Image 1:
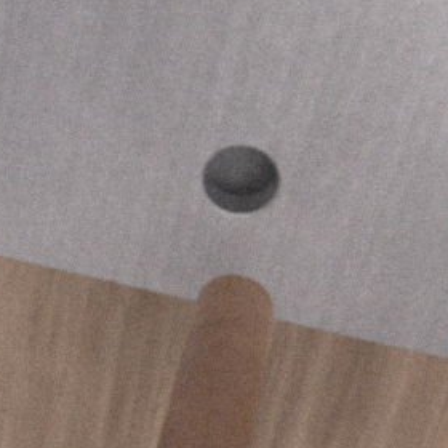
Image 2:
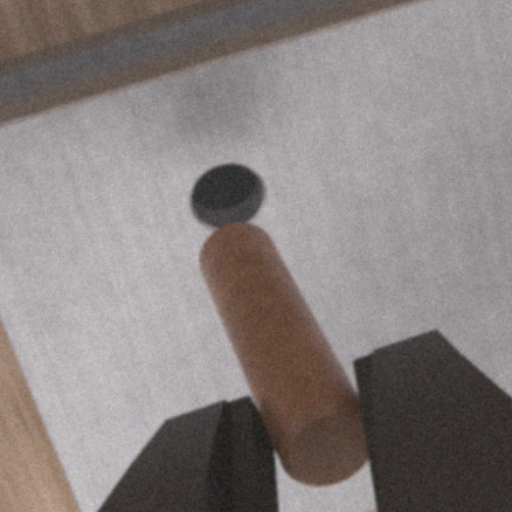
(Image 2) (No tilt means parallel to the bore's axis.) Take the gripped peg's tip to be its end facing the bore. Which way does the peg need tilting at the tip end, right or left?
Right
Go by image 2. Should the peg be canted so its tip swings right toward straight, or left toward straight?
Right
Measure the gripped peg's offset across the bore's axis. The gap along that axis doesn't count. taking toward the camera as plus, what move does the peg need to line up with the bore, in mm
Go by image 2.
-4.9 mm
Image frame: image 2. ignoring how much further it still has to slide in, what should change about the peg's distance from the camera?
make it farther
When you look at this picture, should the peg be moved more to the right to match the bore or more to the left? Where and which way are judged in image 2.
right
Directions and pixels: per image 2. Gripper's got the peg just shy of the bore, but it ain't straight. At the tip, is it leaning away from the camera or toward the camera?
Away
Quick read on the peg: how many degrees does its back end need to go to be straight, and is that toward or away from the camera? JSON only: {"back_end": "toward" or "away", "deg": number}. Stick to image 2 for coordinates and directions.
{"back_end": "away", "deg": 3}
